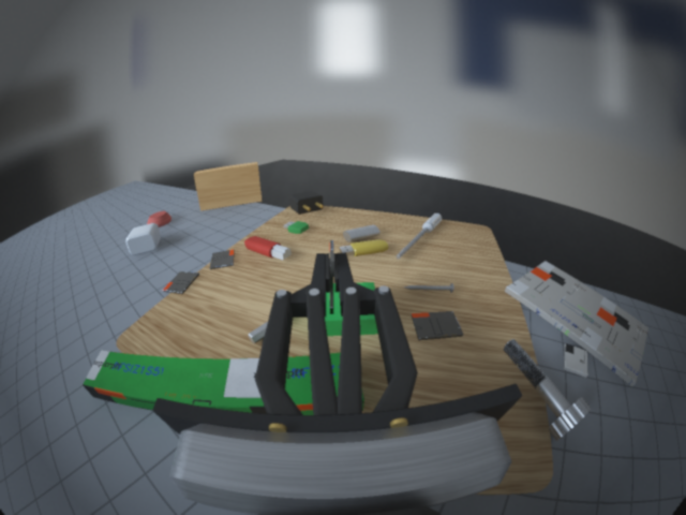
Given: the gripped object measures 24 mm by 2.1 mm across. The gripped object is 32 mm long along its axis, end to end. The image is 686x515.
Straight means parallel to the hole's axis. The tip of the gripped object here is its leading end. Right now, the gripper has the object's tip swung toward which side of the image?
Left
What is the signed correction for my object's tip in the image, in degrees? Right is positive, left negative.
3°
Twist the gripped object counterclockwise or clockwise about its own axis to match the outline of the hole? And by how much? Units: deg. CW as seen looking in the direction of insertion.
Clockwise, 1 deg
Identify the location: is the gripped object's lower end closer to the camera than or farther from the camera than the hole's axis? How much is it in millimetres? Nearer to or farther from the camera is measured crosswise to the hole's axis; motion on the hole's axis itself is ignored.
Closer, 6.9 mm
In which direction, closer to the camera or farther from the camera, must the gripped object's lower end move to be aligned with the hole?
Farther
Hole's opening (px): (331, 301)
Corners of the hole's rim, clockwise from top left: (329, 290), (333, 290), (334, 314), (329, 314)
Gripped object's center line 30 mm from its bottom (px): (332, 252)
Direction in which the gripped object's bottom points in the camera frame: [-0.03, 0.88, 0.47]
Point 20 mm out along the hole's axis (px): (330, 276)
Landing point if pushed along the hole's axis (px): (331, 308)
